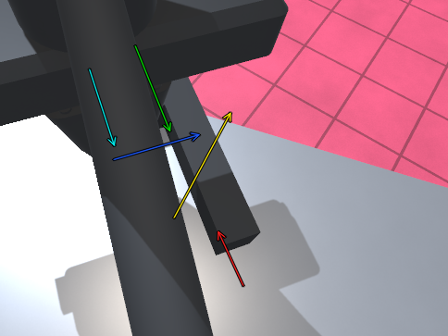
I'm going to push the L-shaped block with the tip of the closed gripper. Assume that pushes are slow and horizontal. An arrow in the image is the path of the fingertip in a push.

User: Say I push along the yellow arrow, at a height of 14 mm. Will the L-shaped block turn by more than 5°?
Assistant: Yes
